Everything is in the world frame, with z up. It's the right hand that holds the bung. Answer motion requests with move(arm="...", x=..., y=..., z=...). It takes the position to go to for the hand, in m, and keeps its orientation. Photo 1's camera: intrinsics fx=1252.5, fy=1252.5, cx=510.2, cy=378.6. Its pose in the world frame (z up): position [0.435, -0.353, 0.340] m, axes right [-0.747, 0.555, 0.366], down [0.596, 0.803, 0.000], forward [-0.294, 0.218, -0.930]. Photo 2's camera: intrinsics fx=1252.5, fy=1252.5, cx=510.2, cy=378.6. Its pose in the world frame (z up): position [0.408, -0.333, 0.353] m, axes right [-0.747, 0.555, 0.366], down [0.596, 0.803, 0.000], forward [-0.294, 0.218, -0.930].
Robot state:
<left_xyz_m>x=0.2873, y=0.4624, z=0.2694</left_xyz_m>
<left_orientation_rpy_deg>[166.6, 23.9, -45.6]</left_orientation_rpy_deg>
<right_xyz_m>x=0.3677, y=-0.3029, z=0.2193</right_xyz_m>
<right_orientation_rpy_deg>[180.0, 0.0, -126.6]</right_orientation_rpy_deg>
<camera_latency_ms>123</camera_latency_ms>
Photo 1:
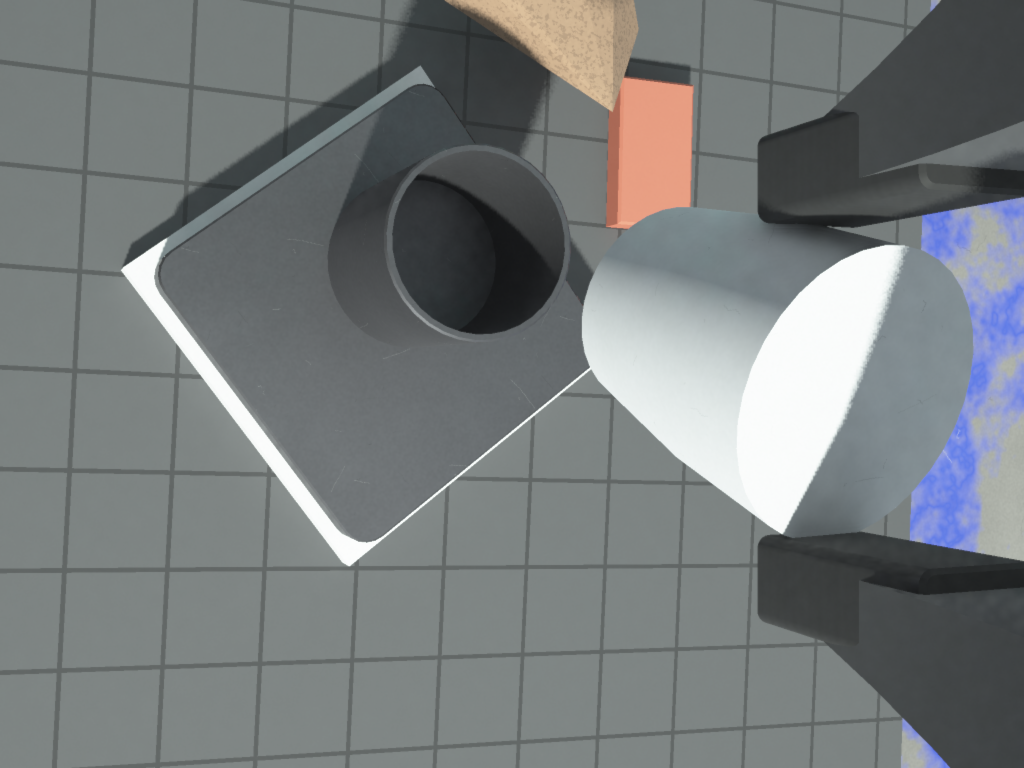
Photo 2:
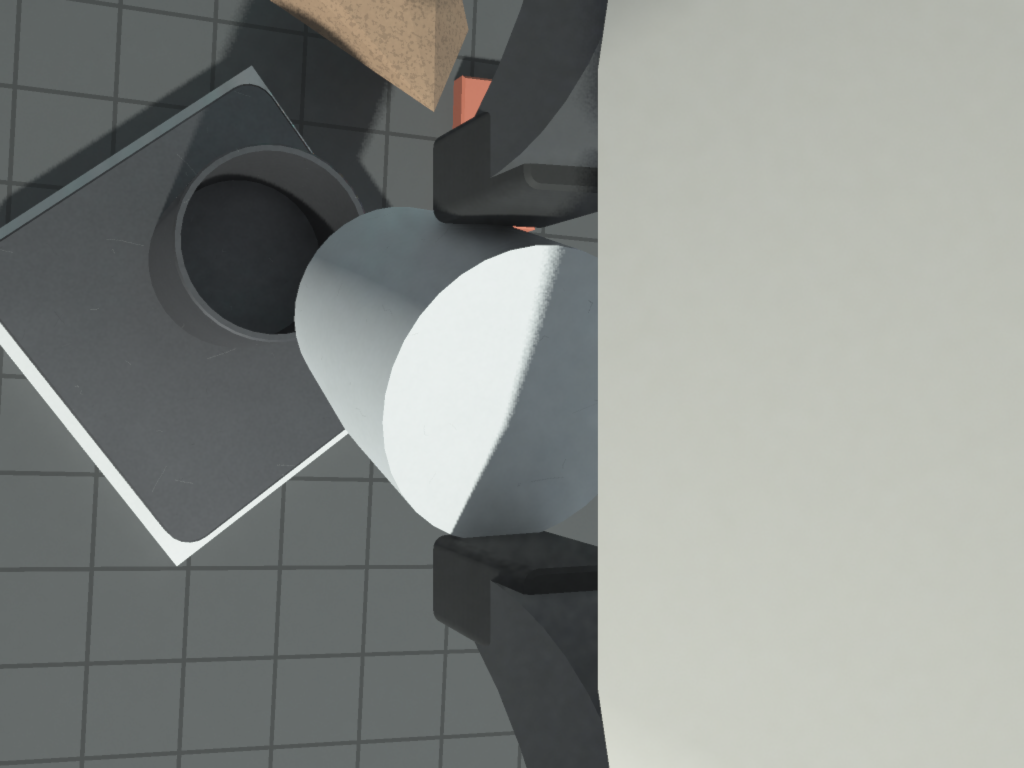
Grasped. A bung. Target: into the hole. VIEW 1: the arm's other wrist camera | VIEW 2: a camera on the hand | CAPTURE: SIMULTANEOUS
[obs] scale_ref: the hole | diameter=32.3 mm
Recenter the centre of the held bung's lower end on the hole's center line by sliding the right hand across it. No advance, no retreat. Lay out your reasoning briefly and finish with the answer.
Now at x=0.3677, y=-0.3029, z=0.2193
Move by x=-0.0059, y=-0.0138, z=0.0000
x: 0.3677 - 0.0059 = 0.3618
y: -0.3029 - 0.0138 = -0.3167
z: 0.2193 + 0.0000 = 0.2193
Answer: move(arm="right", x=0.3618, y=-0.3167, z=0.2193)

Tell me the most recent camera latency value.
123 ms

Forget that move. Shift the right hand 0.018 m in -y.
move(arm="right", x=0.3677, y=-0.3209, z=0.2193)
